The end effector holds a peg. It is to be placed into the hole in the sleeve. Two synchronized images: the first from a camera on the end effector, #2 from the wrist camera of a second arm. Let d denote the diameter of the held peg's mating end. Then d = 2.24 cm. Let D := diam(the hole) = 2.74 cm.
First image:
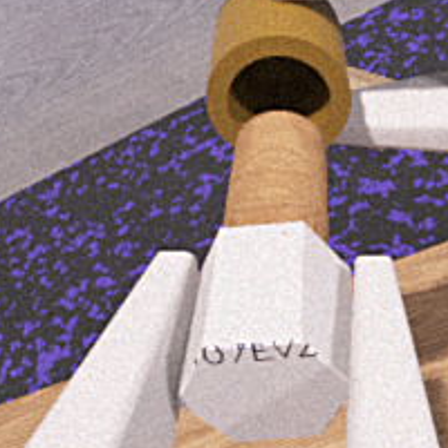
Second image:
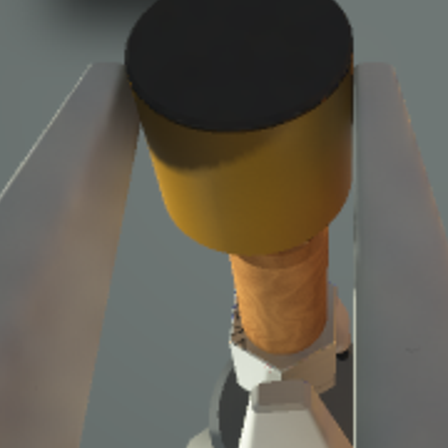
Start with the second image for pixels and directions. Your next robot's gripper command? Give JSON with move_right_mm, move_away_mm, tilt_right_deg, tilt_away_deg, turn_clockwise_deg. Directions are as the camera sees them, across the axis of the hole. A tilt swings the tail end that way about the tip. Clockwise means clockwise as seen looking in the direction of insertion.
{"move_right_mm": -2.6, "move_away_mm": 0.4, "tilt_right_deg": 1, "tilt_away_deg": -3, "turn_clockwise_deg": 0}
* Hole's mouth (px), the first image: [279, 102]
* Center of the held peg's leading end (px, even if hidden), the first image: [281, 146]
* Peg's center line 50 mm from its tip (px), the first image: [272, 288]
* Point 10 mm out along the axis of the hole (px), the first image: [279, 123]
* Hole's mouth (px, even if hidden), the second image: [257, 172]
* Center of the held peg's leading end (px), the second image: [276, 218]
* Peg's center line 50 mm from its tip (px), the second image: [285, 319]
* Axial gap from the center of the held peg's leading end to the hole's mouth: 16.2 mm
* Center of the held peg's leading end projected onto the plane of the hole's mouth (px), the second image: [271, 172]
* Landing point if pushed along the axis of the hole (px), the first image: [280, 111]
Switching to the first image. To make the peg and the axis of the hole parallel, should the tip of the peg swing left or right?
Left
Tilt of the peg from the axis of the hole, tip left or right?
Right
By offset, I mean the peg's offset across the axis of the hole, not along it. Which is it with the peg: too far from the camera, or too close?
Too far from the camera, 2.6 mm.
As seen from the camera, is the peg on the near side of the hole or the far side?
far
